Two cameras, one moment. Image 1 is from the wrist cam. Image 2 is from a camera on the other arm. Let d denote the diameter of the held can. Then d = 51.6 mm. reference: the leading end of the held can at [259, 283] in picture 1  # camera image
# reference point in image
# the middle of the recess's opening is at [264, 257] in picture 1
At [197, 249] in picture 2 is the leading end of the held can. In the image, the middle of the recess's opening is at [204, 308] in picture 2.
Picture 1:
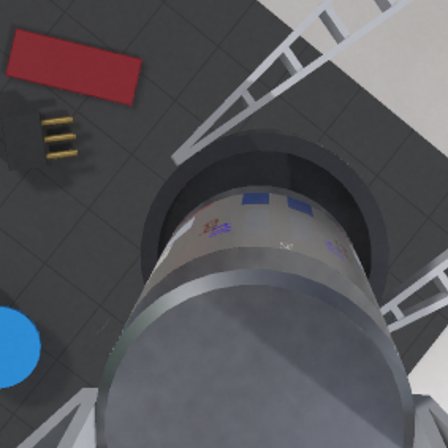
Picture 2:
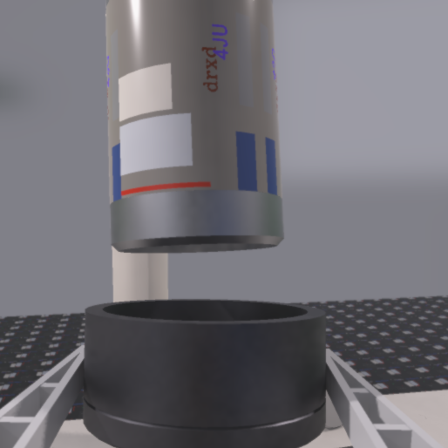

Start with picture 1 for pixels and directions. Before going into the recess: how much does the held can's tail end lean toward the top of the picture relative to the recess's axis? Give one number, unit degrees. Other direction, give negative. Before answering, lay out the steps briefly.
Leading end at [259, 283]
50 mm back along its center line: [257, 346]
If it were straight, that would be at [256, 333]
The difference has a component of 13.1 px toward the bottom of the picture
At about 4.82 px/mm, that's 13.1 / 4.82 = 2.7 mm
Its tail end leans asin(2.7 / 50) = 3° that way, so its leading end points toward the top of the picture
Answer: -3
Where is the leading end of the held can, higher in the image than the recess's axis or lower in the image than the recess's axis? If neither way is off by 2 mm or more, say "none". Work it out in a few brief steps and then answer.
Leading end at [259, 283], recess at [264, 257]
Gap along the axis ≈ 17.5 mm
Pushed straight in, it lands at [260, 270]
Its miss has a component of 12.7 px toward the bottom of the picture
Scale that way ≈ 3.56 px/mm
Offset = 12.7 / 3.56 = 3.6 mm
Answer: Lower
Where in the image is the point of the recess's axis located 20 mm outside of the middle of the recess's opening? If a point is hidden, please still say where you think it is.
[263, 271]
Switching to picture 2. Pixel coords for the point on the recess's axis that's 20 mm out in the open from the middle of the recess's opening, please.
[205, 240]
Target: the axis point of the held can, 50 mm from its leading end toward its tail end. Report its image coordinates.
[192, 87]
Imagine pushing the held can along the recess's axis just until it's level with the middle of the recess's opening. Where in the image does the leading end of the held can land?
[197, 307]
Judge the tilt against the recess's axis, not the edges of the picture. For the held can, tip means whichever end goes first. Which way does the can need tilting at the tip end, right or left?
Left
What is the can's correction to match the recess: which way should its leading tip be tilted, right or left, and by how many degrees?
Left, 3 degrees
